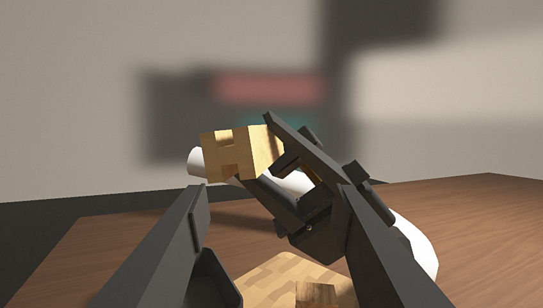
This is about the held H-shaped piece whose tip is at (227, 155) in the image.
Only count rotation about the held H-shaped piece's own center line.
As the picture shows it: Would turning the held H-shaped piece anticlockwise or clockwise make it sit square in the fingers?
Anticlockwise
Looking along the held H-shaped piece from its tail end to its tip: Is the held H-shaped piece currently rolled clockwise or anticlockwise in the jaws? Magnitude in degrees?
31° anticlockwise
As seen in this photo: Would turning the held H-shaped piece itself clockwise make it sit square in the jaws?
No
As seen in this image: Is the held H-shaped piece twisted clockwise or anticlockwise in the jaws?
Clockwise
